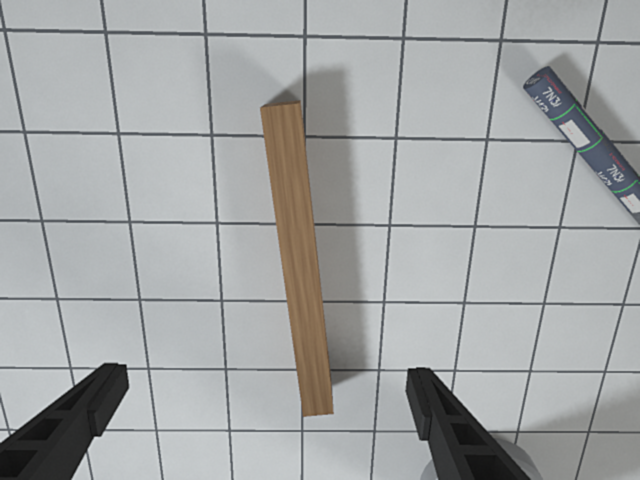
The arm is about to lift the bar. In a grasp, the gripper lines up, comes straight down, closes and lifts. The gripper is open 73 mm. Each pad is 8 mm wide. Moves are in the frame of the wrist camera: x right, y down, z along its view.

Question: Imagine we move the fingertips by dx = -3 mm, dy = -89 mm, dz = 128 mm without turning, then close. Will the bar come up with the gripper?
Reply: Yes

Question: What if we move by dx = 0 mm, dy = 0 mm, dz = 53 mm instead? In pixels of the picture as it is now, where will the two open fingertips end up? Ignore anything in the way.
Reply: (186, 334) and (380, 337)

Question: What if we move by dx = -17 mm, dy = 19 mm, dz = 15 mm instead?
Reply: (94, 425) and (340, 428)

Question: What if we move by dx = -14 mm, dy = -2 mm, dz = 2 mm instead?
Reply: (78, 367) and (352, 371)

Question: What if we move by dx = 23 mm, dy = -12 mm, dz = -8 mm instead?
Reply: (211, 334) and (505, 339)
